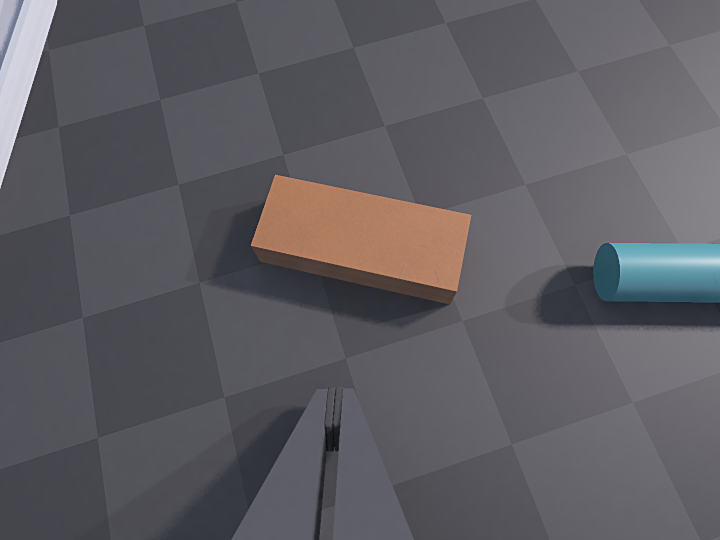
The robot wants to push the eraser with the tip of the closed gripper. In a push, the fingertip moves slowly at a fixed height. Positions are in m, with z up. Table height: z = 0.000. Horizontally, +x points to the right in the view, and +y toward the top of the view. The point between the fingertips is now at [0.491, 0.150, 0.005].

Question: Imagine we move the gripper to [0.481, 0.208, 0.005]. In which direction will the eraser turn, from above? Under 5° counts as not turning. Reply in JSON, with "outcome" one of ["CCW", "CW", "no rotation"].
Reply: {"outcome": "CW"}

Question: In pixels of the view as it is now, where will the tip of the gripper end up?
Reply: [306, 209]

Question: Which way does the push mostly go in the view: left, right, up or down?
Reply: up
